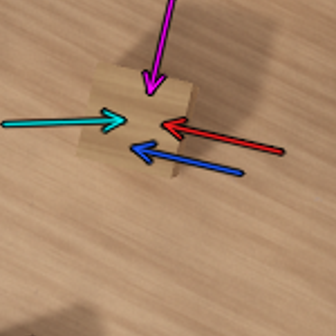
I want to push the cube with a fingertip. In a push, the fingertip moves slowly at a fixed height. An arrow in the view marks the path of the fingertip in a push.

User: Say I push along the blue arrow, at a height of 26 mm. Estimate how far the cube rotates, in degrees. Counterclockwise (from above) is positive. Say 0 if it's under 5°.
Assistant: -19
